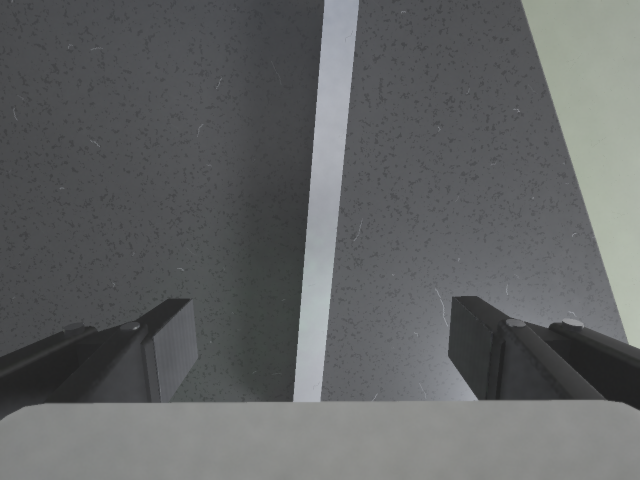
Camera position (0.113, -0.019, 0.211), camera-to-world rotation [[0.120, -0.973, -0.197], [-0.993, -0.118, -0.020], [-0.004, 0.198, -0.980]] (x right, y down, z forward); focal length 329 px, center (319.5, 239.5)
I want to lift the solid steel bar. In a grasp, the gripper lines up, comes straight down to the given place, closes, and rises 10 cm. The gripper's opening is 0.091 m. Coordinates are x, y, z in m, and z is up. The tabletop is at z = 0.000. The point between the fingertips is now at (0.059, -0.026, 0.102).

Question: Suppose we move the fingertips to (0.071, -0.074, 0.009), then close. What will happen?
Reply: A finger hits the solid steel bar on the way in.

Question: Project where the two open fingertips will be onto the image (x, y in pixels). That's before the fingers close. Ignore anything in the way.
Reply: (326, 251) and (471, 250)

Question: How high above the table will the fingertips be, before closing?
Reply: 0.009 m

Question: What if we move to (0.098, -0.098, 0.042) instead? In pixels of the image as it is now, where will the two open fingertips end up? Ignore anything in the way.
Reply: (381, 222) and (557, 221)

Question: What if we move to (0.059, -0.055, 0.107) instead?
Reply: (273, 344) and (537, 342)
